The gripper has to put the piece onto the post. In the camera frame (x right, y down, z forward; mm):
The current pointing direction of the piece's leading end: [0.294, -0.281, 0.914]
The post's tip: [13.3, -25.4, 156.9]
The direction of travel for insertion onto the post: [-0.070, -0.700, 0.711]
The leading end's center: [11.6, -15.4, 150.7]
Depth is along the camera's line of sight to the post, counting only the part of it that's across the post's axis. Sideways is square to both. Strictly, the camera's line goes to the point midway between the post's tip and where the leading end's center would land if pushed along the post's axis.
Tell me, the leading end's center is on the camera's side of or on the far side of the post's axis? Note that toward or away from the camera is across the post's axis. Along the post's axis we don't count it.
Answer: Far side
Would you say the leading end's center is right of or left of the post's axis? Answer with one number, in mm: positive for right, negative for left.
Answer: -3.0
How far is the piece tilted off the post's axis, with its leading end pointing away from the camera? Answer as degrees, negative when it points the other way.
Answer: 32
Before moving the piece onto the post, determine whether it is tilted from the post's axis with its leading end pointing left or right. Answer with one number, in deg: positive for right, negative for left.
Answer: 14
